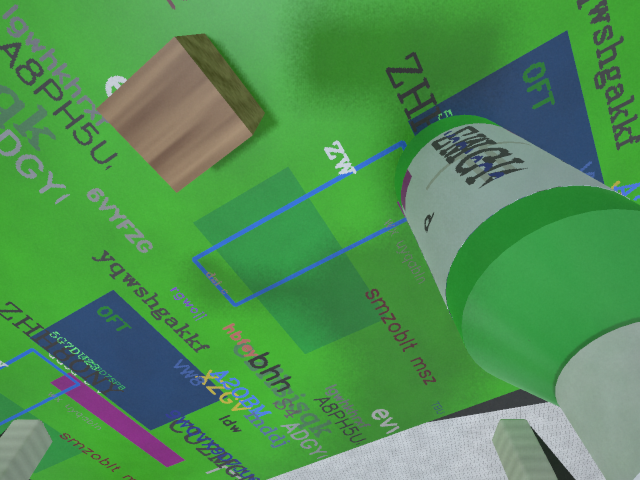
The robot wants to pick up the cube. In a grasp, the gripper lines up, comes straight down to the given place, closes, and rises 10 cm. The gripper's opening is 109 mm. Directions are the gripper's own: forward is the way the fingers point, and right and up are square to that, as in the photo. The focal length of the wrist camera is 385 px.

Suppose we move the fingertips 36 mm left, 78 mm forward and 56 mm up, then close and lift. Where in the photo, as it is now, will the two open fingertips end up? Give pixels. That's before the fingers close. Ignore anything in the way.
[22, 120] and [338, 123]

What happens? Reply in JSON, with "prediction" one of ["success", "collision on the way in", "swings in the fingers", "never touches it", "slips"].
{"prediction": "success"}

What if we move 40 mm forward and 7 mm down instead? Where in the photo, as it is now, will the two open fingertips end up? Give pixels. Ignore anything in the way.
[125, 334] and [443, 335]

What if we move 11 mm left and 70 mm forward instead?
[125, 268] and [396, 269]

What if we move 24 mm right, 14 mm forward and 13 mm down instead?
[175, 412] and [546, 412]

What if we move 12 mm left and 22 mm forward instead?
[50, 361] and [423, 361]

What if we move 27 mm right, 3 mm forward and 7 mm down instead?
[171, 434] and [585, 433]

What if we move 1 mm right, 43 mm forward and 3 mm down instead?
[131, 319] and [446, 320]
